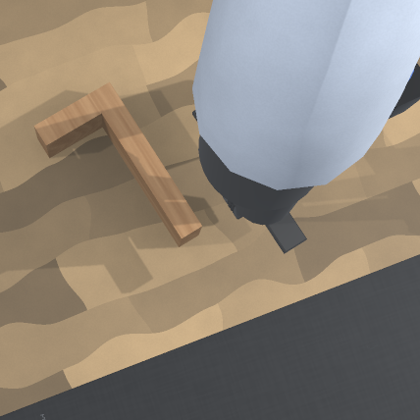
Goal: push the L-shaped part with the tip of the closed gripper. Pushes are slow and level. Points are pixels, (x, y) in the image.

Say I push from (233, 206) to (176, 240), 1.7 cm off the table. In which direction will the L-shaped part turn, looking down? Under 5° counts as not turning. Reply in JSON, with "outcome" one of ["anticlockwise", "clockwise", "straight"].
{"outcome": "clockwise"}

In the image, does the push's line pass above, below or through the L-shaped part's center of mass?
Below it

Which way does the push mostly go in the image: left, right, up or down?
left
